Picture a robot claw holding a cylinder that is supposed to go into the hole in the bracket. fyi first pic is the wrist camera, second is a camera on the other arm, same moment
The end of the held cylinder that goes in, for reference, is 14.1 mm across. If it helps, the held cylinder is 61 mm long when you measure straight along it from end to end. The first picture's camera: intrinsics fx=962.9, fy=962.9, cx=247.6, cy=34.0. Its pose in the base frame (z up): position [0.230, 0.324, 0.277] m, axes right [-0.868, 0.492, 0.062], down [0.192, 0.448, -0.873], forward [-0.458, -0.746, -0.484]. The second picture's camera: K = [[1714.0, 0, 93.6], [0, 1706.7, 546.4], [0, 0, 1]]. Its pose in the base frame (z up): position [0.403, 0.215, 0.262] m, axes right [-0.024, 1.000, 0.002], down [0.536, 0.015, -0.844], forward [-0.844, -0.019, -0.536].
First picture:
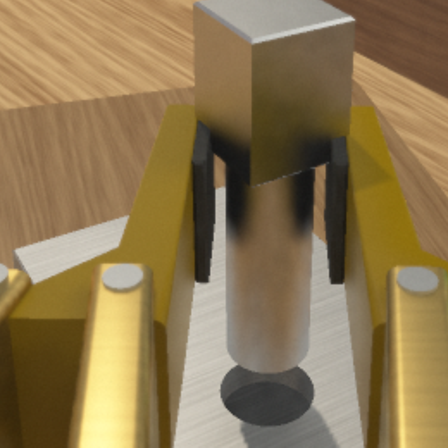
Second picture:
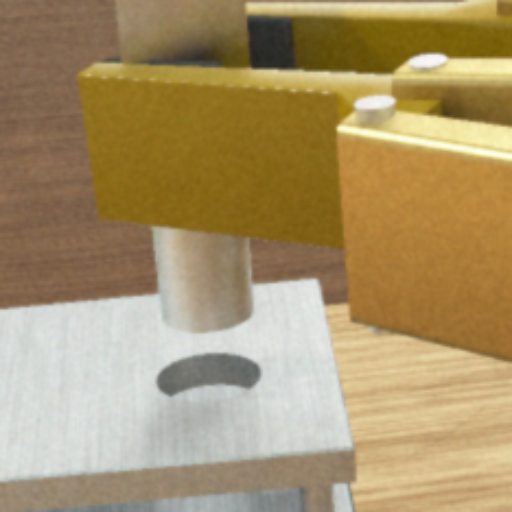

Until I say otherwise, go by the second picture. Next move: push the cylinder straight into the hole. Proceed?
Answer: Yes. It's lined up and straight, so push it straight in.
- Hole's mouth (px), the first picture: x=267, y=390
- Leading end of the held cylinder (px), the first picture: x=267, y=343
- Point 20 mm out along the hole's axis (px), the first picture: x=268, y=298
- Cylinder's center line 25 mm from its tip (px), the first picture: x=269, y=220
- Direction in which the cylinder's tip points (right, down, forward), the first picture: [0.00, 0.92, 0.39]
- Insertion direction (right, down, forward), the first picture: [0.00, 0.92, 0.39]
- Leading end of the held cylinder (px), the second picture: x=207, y=312
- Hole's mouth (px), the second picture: x=208, y=376
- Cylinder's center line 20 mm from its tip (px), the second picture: x=196, y=188
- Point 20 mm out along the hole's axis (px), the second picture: x=197, y=258
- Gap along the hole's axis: 11 mm
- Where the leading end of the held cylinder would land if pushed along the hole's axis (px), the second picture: x=213, y=377
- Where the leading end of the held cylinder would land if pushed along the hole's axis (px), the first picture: x=267, y=394
